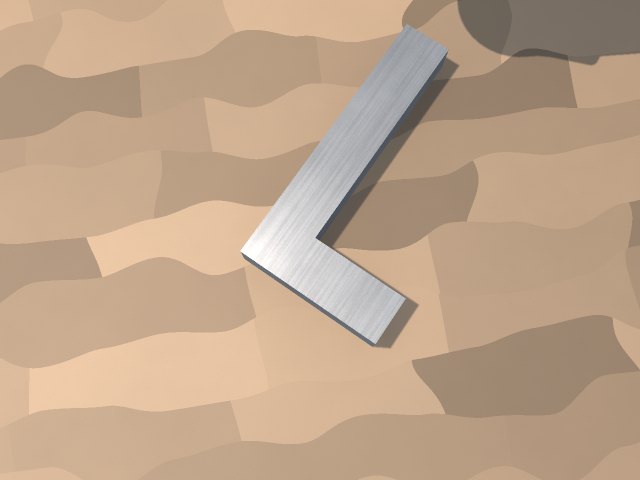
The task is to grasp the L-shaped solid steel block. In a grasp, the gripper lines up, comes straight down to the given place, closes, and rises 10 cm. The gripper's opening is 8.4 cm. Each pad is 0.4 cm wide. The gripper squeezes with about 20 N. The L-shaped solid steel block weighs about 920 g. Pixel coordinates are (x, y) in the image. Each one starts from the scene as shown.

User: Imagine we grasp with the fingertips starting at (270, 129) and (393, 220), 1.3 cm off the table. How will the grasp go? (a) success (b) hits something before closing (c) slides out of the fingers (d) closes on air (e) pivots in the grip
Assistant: a

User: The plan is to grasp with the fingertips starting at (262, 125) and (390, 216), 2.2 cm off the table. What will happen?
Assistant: The fingers miss it, and close on air.

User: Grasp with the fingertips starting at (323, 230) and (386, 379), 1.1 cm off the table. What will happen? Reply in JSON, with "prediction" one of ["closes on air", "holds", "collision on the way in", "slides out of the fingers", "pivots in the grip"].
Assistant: {"prediction": "collision on the way in"}

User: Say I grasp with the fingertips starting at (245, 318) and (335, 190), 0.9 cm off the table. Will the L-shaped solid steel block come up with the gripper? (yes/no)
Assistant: no

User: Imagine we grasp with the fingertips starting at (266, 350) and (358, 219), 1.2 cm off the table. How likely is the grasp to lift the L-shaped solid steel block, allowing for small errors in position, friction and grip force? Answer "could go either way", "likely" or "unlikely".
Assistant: could go either way
